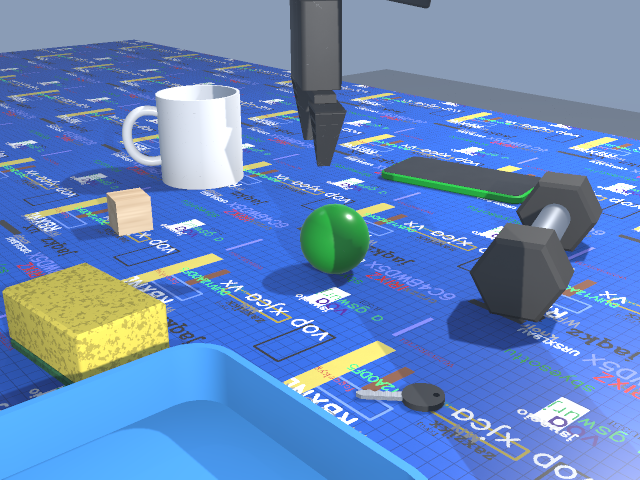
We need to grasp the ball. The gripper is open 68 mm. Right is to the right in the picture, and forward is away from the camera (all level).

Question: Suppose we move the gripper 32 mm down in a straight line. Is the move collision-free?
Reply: Yes
